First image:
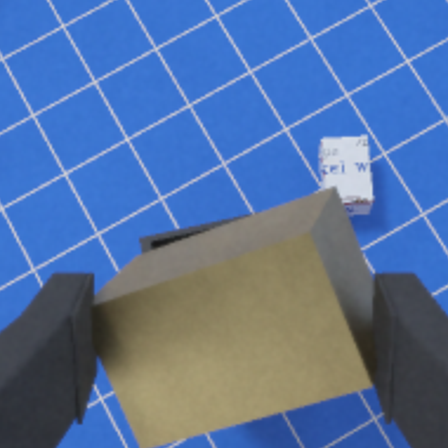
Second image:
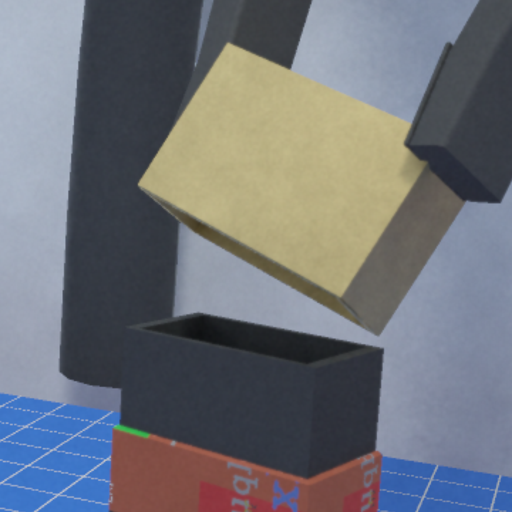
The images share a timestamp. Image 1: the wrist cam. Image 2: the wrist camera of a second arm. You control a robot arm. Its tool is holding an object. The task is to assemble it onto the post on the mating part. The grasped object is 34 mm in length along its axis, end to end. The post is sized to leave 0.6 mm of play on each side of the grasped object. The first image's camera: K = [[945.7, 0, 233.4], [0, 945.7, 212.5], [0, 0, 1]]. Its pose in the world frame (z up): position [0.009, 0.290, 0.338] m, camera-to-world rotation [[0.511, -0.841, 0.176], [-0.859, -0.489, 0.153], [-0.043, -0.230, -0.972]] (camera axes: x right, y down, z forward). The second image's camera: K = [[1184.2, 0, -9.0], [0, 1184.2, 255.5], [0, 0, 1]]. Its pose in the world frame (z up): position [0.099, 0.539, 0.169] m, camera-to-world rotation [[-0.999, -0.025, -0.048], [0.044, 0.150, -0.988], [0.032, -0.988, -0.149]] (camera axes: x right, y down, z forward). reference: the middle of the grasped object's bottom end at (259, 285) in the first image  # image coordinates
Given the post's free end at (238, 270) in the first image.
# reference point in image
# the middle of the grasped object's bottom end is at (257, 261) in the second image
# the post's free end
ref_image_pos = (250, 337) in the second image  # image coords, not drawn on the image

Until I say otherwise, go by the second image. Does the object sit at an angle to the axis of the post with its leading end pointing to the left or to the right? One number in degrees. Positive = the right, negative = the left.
-28
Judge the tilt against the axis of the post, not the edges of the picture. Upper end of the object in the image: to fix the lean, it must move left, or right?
left
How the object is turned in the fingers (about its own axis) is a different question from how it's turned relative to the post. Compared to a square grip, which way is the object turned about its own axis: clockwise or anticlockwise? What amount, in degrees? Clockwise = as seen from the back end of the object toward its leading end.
23° anticlockwise
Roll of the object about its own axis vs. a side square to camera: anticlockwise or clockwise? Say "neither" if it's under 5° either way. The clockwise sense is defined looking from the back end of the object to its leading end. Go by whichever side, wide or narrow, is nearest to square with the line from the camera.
Clockwise
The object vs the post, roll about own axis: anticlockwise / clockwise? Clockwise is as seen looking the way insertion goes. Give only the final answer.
Anticlockwise
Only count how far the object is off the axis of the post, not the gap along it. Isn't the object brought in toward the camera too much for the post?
No
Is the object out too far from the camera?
Yes
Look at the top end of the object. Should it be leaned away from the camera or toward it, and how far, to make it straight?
Toward the camera, 14 degrees
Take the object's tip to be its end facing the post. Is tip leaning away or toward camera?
toward
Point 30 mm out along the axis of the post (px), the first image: (232, 245)
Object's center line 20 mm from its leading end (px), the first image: (237, 319)
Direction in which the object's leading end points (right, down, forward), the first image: [0.24, -0.27, 0.93]
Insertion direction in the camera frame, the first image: [0.04, 0.23, 0.97]
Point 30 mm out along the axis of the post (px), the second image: (260, 183)
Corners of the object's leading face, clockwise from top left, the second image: (136, 185), (339, 298), (378, 337), (191, 231)
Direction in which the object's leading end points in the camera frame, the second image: [-0.53, 0.85, 0.03]
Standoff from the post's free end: 13.9 mm
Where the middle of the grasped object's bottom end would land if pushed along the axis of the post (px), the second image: (252, 329)
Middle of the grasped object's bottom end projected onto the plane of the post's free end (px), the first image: (260, 294)
